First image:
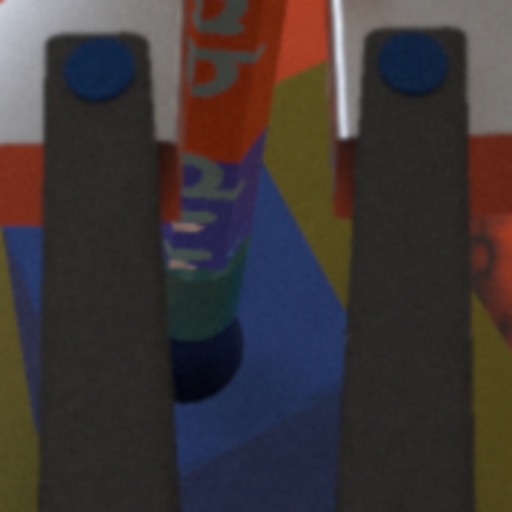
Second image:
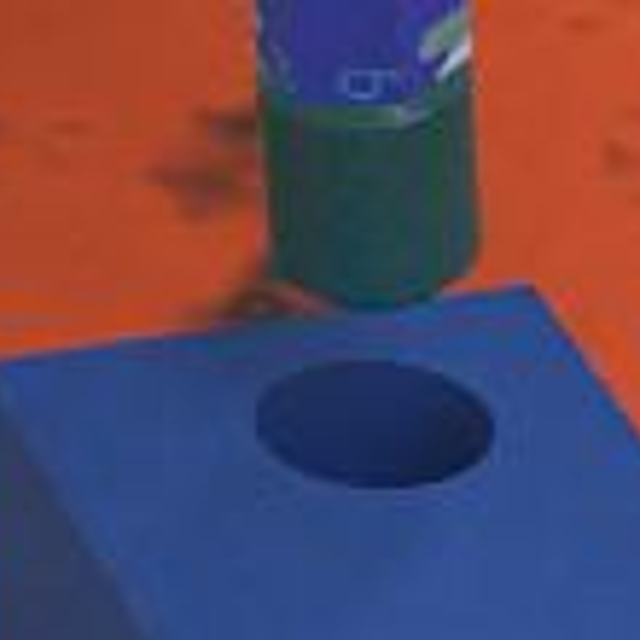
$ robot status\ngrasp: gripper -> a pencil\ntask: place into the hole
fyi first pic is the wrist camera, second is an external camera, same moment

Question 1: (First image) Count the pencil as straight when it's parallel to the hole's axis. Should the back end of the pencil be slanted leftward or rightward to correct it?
It should be slanted leftward.

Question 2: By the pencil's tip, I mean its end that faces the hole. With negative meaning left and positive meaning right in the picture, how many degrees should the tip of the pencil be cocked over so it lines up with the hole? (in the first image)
6°

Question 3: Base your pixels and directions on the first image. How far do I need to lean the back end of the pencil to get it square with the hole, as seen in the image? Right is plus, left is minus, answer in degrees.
-6°

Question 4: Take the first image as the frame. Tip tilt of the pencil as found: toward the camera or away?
As found, the tip is tilted 4° toward the camera.

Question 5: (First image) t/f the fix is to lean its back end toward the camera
true
